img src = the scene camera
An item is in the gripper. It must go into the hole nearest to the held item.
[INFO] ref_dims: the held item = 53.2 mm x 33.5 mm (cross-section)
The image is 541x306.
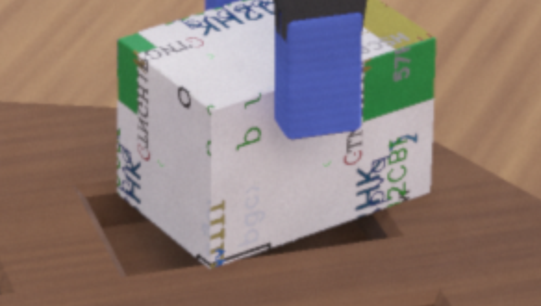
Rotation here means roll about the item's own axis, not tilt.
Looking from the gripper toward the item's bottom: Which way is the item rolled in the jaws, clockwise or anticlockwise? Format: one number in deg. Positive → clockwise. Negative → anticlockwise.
-18

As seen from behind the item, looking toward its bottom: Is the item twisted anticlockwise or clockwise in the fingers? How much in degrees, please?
Anticlockwise, 18°

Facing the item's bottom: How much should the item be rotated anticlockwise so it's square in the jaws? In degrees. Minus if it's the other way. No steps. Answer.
18

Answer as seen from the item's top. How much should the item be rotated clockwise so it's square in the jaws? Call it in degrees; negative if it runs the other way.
18
